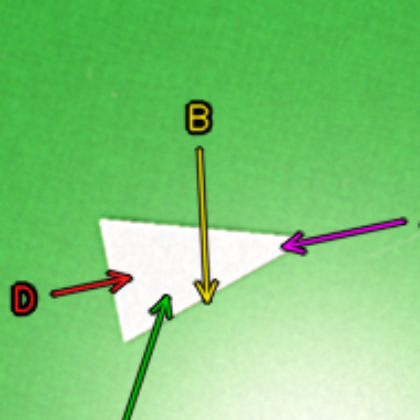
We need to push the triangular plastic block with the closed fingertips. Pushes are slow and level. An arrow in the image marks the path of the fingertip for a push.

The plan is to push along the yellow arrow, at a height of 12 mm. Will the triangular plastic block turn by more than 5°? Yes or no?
Yes

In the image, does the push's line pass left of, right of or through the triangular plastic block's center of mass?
Right of it

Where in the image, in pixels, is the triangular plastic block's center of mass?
(178, 268)

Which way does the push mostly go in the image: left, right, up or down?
down

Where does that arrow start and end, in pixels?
From (199, 149) to (207, 300)
